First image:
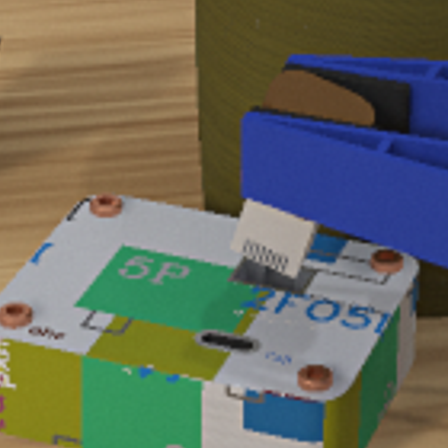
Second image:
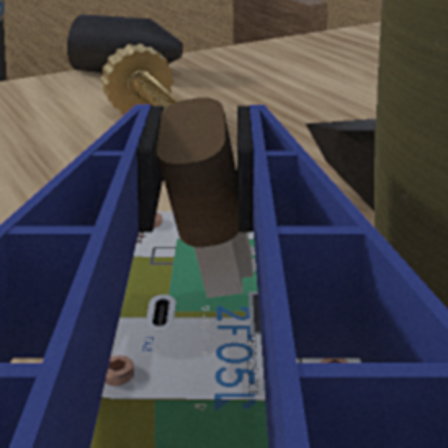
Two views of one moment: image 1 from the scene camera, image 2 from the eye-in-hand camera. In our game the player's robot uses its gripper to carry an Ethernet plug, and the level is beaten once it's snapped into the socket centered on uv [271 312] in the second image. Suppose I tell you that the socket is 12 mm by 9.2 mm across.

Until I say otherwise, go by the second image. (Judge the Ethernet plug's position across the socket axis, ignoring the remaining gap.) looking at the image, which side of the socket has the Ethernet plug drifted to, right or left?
left

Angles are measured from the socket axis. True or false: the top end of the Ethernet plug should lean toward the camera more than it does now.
False

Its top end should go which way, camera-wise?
Away from the camera.

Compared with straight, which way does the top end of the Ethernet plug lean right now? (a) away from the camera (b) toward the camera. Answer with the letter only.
b

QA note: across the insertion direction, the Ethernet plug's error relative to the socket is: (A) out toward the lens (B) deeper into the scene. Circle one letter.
A

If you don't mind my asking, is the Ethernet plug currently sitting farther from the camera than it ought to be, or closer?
closer

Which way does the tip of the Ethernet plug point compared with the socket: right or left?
Right

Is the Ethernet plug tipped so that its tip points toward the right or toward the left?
Its tip points toward the right.

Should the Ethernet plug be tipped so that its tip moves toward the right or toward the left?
Its tip should move toward the left.
